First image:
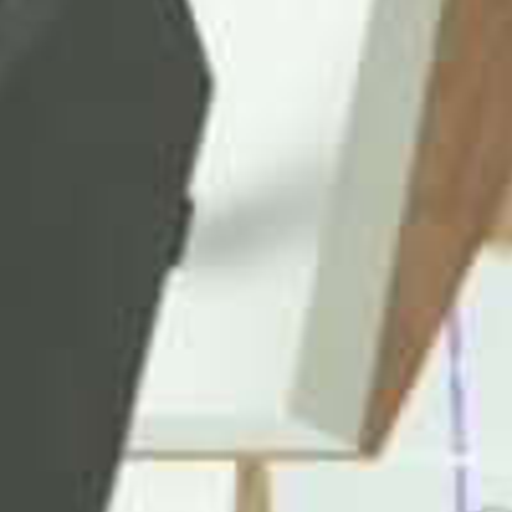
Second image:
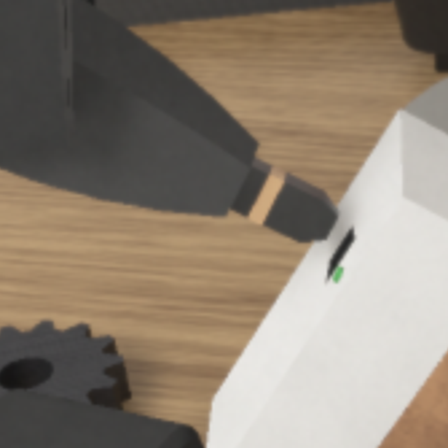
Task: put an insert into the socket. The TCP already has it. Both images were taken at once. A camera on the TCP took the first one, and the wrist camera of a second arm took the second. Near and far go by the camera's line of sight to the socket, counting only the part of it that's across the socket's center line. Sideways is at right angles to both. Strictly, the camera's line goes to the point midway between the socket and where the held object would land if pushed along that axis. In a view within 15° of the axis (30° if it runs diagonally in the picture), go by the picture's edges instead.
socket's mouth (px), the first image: (160, 232)
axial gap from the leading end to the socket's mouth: 0.0021 m
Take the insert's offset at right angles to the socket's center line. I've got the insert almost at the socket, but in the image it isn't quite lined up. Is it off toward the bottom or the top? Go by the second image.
top
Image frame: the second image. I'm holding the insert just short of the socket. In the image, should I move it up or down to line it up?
down
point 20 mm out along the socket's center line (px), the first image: (24, 149)
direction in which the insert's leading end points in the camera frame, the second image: [0.88, 0.41, 0.22]
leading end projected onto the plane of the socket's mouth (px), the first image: (175, 257)
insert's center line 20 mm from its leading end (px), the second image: (176, 148)
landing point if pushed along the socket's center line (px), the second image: (349, 232)
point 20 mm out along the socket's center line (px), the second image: (186, 175)
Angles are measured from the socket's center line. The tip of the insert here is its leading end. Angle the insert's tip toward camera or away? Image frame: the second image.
away
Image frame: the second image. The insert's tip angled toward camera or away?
toward
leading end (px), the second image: (333, 224)
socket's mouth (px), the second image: (340, 252)
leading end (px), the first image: (162, 250)
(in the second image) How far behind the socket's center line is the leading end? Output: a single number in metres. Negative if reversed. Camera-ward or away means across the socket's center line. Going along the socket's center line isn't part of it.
+0.0005
